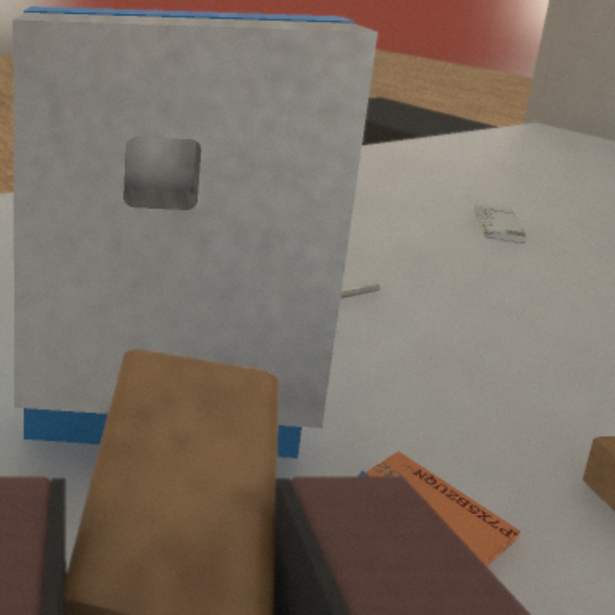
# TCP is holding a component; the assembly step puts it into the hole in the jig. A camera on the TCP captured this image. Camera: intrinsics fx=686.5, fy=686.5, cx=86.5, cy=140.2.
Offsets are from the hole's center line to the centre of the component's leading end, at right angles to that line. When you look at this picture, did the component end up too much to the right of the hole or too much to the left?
right
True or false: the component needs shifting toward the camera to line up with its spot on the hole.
False
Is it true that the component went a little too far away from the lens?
No
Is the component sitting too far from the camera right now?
No
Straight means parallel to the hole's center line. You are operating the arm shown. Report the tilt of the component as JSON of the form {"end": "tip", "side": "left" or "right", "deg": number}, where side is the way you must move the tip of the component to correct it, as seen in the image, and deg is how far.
{"end": "tip", "side": "left", "deg": 13.0}
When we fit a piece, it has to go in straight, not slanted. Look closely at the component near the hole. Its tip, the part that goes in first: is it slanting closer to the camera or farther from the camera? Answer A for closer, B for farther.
A
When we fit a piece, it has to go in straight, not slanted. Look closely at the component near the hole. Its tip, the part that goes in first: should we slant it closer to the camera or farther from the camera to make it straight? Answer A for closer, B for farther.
B
